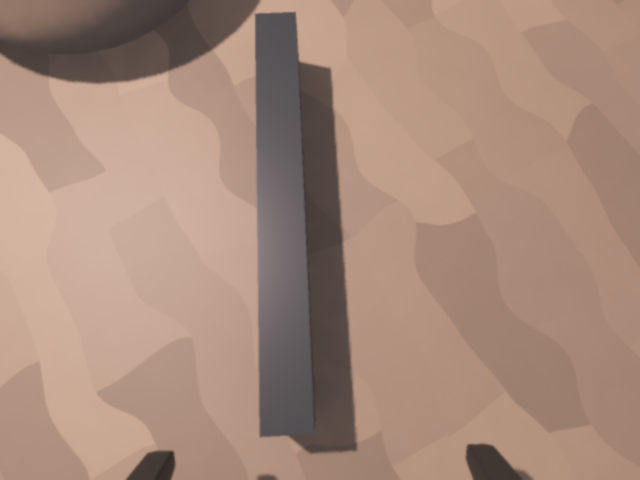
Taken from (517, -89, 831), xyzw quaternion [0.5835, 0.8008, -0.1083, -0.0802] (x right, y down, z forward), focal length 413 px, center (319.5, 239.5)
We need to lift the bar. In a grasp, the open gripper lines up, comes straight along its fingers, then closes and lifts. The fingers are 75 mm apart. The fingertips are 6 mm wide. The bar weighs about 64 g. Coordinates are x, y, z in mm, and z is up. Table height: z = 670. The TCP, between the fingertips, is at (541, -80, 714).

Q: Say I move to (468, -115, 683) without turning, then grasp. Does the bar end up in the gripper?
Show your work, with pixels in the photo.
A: Open fingertips: (194, 208) and (390, 204)
Their height above the table: 13 mm
Way in: clear.
The fingers overlap it by 20 mm from their tips.
Width at the pads: 16 mm
Once gripped, the pads press on it head-on.
Weight: about 64 g
Center of mass: (283, 208)
The pads can hold that.
Answer: Yes

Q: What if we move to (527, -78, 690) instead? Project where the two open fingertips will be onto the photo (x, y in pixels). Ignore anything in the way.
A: (224, 398) and (457, 394)

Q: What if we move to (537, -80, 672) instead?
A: (218, 417) and (428, 413)
